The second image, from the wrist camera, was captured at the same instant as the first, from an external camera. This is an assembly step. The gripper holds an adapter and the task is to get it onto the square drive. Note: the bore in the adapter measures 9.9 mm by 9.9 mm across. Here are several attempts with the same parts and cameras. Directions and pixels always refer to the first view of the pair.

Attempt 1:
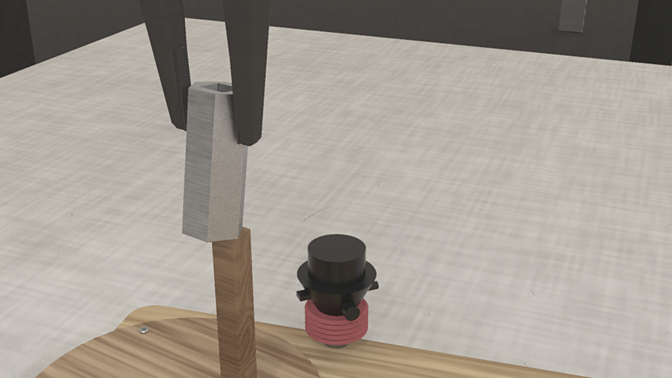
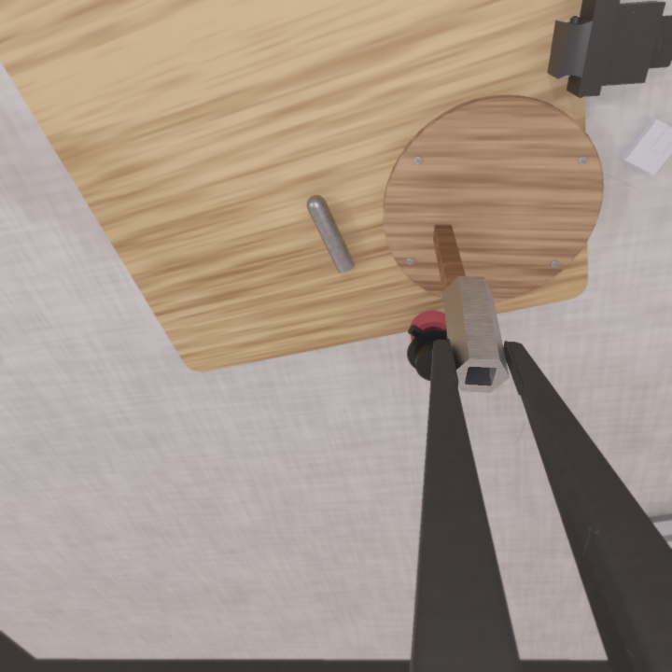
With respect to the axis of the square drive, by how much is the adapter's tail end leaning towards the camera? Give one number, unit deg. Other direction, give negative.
-6

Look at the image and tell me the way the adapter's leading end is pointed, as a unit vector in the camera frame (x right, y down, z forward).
[-0.10, 0.95, 0.30]

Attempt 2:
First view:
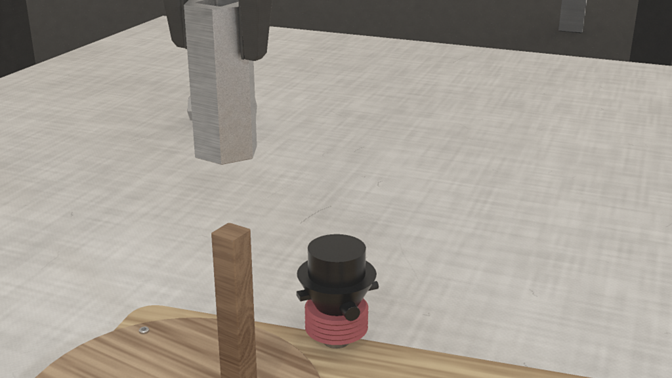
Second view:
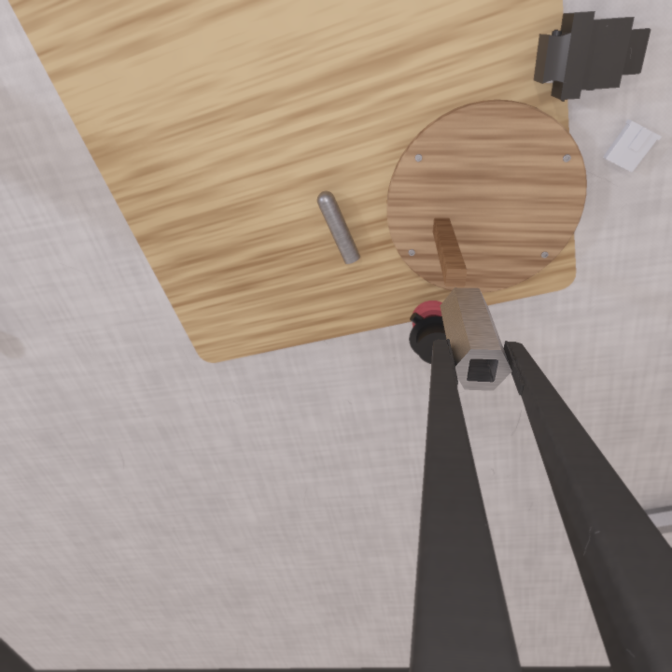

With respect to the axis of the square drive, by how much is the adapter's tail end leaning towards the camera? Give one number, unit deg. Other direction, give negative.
0

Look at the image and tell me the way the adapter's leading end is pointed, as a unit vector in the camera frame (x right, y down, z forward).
[0.00, 0.91, 0.41]

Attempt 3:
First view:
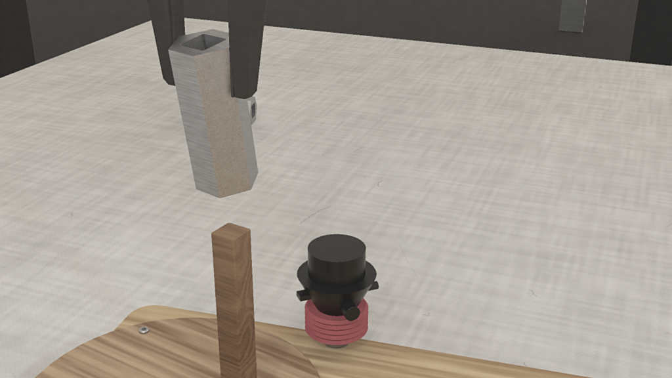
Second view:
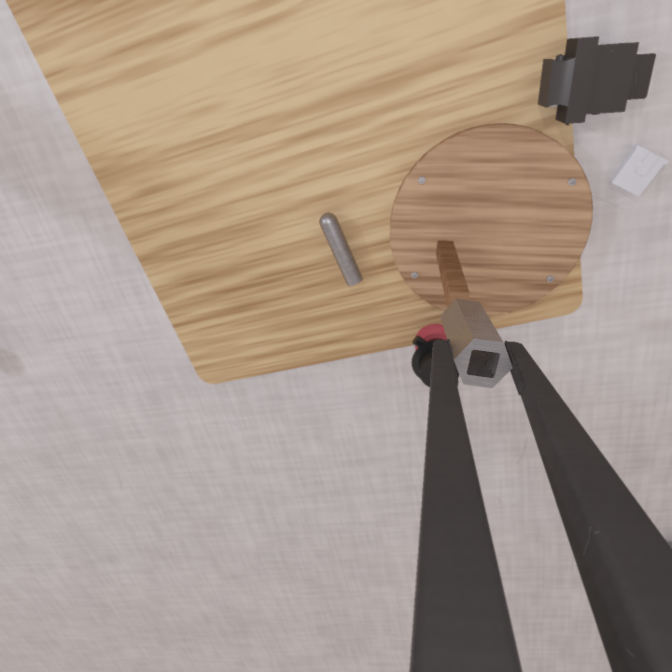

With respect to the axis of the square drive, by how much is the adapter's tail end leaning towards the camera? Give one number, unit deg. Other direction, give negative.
6

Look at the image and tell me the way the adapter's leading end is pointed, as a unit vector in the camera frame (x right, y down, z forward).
[0.08, 0.85, 0.52]
